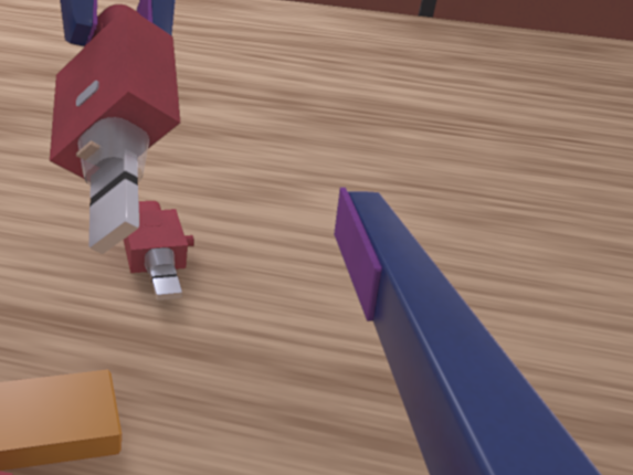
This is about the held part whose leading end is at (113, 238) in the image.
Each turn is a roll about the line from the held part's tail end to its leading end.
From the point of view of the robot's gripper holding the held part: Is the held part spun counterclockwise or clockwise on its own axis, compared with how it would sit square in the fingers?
counterclockwise
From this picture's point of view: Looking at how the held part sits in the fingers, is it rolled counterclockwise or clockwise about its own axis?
clockwise
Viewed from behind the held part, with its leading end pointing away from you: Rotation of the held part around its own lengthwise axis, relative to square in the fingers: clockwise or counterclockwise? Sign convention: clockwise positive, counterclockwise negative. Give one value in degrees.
-23
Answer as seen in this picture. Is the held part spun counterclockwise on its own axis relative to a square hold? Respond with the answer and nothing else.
no
